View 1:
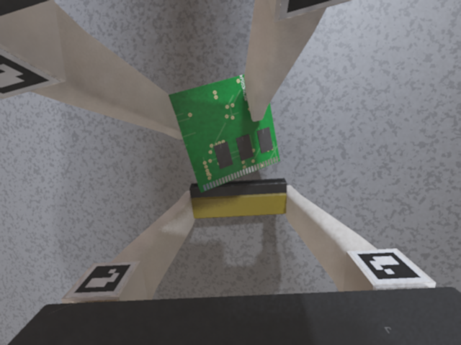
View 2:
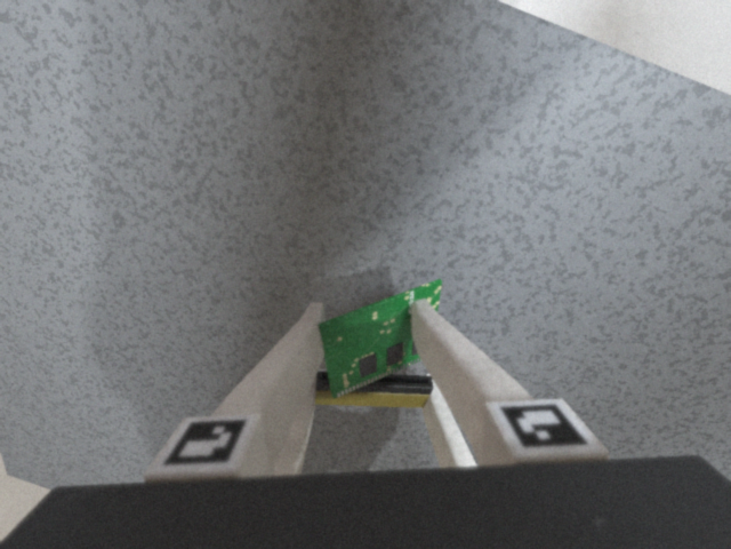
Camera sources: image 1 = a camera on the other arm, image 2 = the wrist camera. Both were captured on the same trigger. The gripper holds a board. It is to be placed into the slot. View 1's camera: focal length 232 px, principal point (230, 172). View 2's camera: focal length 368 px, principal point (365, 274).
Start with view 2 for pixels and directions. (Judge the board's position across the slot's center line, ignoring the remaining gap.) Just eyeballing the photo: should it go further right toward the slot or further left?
It should go further left.
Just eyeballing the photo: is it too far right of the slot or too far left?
It's too far right.
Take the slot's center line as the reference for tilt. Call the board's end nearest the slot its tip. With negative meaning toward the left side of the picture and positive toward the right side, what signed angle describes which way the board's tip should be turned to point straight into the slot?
-10°
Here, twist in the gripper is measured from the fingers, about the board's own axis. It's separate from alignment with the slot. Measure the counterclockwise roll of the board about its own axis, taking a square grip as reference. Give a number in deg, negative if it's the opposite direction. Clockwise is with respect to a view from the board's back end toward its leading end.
23
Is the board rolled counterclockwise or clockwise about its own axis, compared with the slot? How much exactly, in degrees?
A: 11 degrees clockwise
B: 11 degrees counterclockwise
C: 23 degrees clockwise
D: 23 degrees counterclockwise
D
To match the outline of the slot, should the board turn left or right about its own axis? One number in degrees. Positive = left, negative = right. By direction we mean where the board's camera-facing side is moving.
23
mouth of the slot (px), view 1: (237, 182)
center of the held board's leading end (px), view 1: (242, 175)
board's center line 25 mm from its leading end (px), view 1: (232, 137)
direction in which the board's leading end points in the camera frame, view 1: [0.24, 0.89, 0.38]
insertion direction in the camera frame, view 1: [0.06, 0.91, 0.40]
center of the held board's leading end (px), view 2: (383, 375)
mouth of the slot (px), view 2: (376, 379)
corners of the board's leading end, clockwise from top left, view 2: (333, 395), (428, 354), (429, 357), (334, 398)
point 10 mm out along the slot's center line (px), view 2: (379, 368)
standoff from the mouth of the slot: 5.2 mm
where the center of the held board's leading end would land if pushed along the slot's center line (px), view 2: (381, 381)
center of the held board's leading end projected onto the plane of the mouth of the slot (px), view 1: (242, 183)
